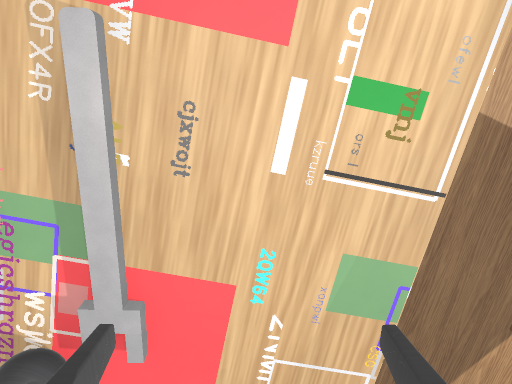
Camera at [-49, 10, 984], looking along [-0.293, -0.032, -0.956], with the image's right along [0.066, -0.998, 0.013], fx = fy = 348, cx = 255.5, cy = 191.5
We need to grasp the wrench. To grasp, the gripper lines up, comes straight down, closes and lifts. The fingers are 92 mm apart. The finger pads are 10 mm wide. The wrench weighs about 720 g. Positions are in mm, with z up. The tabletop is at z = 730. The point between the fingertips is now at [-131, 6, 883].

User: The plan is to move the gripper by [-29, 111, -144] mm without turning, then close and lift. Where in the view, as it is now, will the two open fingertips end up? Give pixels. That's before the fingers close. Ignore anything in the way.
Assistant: [39, 228] and [162, 229]

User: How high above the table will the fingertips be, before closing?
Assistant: 9 mm

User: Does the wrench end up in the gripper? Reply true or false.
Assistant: true
